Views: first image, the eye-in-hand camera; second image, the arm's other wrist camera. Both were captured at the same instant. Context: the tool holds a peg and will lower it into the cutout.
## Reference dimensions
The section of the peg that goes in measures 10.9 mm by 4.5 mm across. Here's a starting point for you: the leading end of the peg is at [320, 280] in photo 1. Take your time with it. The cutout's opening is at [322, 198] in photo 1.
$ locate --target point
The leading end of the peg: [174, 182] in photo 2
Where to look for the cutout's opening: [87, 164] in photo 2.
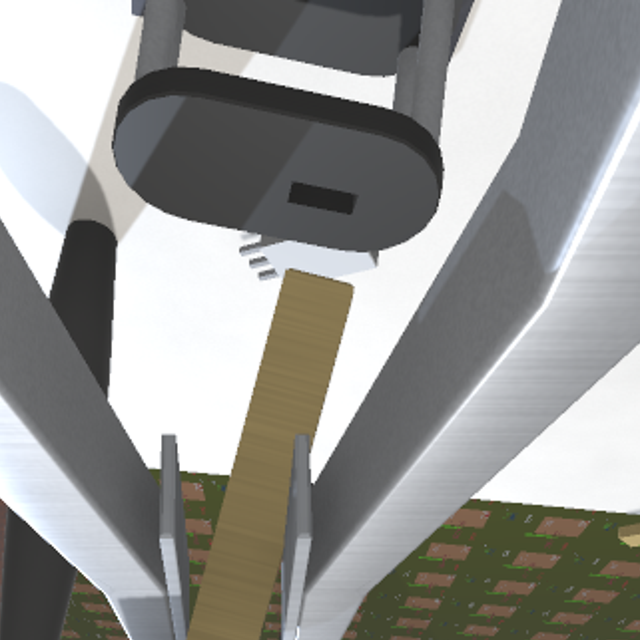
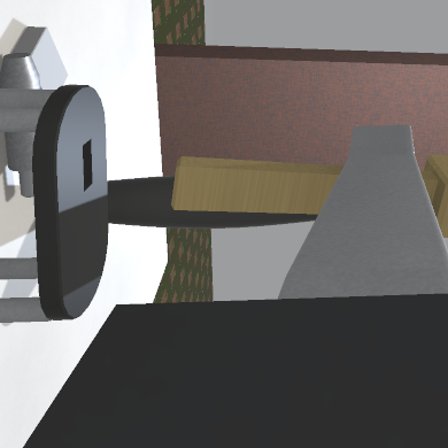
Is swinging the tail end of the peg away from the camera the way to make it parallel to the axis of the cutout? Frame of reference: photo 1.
No

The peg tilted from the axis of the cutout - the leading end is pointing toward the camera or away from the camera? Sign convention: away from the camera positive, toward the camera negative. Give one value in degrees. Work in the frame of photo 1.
-8.8

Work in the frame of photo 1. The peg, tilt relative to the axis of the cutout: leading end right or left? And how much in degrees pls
Right, 8.2°

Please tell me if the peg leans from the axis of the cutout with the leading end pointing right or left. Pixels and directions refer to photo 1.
Right

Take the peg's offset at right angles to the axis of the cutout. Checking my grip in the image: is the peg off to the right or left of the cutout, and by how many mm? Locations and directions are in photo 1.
Right, 1.3 mm

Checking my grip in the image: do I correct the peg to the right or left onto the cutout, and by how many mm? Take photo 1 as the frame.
Left, 1.3 mm

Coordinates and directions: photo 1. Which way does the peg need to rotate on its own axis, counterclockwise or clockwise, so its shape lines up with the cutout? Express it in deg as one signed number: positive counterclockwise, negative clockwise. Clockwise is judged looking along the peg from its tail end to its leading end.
-7.1

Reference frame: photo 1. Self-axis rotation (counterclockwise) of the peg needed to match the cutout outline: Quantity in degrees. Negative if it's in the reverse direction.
-7.1

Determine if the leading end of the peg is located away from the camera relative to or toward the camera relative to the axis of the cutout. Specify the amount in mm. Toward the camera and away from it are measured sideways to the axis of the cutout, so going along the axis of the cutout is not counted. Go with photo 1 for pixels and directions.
Toward, 10.2 mm

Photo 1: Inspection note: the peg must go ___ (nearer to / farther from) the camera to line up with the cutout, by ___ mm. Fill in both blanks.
Farther from, 10.2 mm
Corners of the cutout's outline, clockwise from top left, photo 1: [292, 181], [358, 194], [351, 215], [287, 202]
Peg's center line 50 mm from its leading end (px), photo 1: [235, 593]
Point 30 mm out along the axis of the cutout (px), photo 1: [301, 364]
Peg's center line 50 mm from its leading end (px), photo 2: [384, 192]
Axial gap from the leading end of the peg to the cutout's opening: 22.0 mm
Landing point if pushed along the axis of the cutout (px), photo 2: [68, 182]
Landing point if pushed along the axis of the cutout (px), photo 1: [336, 151]

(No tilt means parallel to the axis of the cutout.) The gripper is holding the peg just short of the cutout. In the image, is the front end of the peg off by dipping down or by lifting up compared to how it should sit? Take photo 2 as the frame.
up
